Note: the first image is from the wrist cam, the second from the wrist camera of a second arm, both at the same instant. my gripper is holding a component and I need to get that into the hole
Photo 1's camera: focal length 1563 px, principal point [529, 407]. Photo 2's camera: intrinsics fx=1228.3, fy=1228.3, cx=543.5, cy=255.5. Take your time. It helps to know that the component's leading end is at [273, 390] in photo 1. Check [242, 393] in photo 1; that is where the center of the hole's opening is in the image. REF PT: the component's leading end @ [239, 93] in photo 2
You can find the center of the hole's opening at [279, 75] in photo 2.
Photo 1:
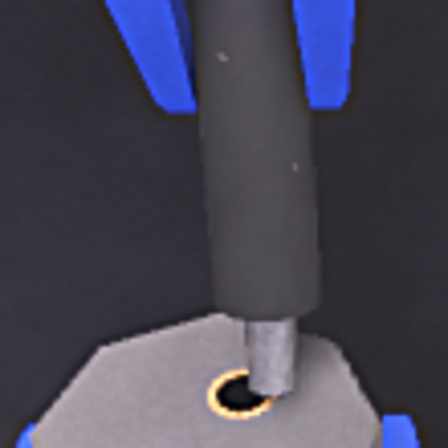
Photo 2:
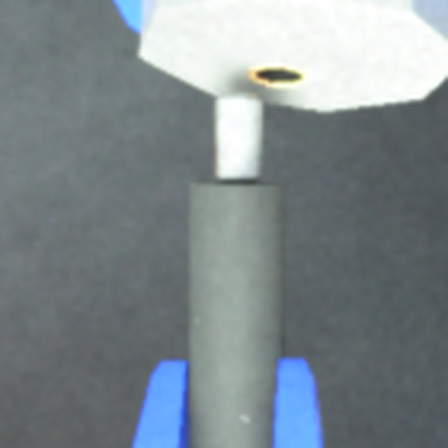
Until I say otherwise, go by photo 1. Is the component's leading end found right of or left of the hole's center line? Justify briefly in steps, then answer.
Leading end at [273, 390], hole at [242, 393]
Gap along the axis ≈ 3.5 mm
Pushed straight in, it lands at [277, 411]
Its miss has a component of 31.0 px right
Scale that way ≈ 8.9 px/mm
Offset = 31.0 / 8.9 = 3.5 mm
Answer: right

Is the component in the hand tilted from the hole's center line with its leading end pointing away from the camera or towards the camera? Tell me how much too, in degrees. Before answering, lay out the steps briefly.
Leading end at [273, 390]
30 mm back along its center line: [256, 131]
If it were straight, that would be at [239, 172]
The difference has a component of 49.6 px away from the camera
At about 5.88 px/mm, that's 49.6 / 5.88 = 8.4 mm
Its rear end leans asin(8.4 / 30) = 16° that way, so its leading end points towards the camera
Answer: towards, 16°

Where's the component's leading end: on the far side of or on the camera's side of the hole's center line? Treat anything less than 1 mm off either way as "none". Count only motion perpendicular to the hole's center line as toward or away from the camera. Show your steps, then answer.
Photo 1: leading end at [273, 390], hole at [242, 393]
Photo 2: leading end at [239, 93], hole at [279, 75]
Let g be the gap along the axis, d the offset away from photo 1's camera, and s the offset to the right in photo 1
s ≈ 3.5 mm
In photo 1 it looks -0.2 mm out along the axis: 0.72 g + 0.69 d - 0.01 s = -0.2
In photo 2 it looks 2.5 mm out along the axis: 0.94 g + 0.31 d + 0.12 s = 2.5
Solving: g = 3.5 mm, d = -3.9 mm
Answer: camera's side

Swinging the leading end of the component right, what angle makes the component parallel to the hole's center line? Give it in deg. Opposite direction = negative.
5
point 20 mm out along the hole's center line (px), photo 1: [218, 259]
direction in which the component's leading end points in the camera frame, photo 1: [-0.02, 0.88, 0.47]
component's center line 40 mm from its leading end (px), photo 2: [236, 415]
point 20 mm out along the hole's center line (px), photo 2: [273, 231]
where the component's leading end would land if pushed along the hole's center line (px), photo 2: [241, 66]

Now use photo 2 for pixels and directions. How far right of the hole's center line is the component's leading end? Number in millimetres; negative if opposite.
-4.7

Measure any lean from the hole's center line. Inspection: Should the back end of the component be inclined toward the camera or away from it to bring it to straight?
The back end should be inclined 17° toward the camera.
